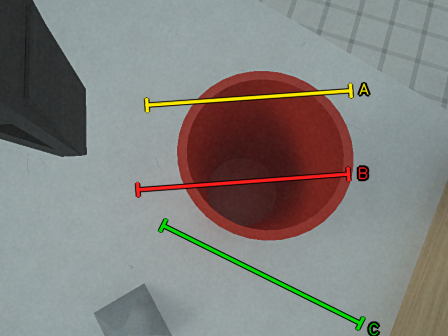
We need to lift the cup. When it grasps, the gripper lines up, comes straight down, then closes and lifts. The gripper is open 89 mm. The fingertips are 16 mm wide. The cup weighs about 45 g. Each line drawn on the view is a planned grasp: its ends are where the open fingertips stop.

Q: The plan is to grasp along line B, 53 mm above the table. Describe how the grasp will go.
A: It's held firmly, and lifts cleanly.
